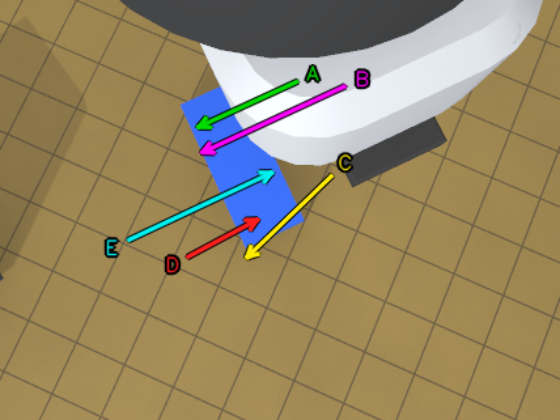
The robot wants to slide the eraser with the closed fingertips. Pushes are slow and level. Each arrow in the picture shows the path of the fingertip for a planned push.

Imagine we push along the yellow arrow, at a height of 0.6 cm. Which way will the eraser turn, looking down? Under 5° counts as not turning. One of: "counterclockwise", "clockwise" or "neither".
clockwise
